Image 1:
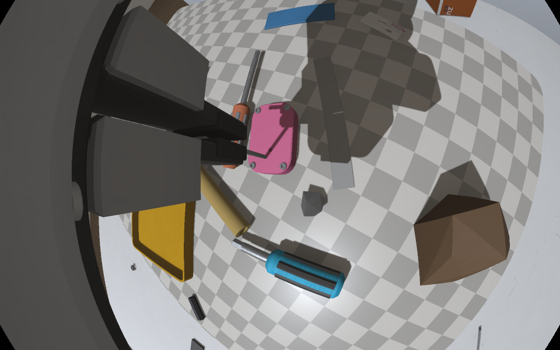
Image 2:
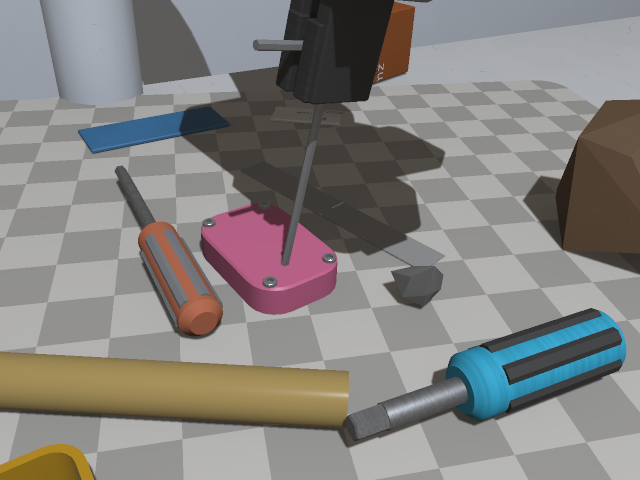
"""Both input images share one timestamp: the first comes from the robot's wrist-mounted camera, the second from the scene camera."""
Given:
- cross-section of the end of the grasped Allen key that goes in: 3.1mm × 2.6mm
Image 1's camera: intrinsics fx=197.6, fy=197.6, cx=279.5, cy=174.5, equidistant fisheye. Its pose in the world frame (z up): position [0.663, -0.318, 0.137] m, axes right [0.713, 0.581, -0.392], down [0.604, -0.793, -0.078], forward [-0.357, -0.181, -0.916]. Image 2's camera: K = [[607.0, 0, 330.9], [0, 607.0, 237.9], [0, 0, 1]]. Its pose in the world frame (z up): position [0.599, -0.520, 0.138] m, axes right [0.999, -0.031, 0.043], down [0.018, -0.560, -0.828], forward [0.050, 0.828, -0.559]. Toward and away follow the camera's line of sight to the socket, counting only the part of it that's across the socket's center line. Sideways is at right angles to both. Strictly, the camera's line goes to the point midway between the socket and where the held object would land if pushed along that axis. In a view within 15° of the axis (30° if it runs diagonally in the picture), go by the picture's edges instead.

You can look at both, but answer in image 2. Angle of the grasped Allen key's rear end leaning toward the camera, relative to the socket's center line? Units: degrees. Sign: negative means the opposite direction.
-2
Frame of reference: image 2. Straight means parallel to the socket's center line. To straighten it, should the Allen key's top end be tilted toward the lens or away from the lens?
Toward the lens, 2 degrees.
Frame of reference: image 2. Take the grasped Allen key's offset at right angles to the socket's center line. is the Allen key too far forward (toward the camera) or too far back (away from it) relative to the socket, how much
too far forward, 6.9 mm
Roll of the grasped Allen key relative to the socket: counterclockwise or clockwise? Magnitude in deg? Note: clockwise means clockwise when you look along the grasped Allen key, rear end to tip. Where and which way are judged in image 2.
Can't tell exactly from this view: probably between 15° clockwise and 35° counterclockwise. A closer look or another angle would help.
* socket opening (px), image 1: (270, 149)
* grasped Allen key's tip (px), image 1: (265, 157)
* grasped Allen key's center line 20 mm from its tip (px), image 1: (256, 154)
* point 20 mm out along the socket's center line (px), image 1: (257, 144)
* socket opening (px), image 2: (285, 253)
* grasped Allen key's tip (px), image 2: (285, 263)
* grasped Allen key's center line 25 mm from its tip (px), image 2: (298, 204)
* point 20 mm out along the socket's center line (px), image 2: (285, 207)
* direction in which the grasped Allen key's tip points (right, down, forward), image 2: [-0.22, 0.83, 0.51]
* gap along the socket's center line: 0.4 mm
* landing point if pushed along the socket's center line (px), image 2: (285, 264)
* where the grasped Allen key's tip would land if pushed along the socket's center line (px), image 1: (265, 157)
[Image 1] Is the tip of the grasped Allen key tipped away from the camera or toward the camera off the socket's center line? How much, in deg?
11° away
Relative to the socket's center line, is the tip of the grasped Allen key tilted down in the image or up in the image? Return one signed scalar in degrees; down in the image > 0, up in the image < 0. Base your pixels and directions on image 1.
-1
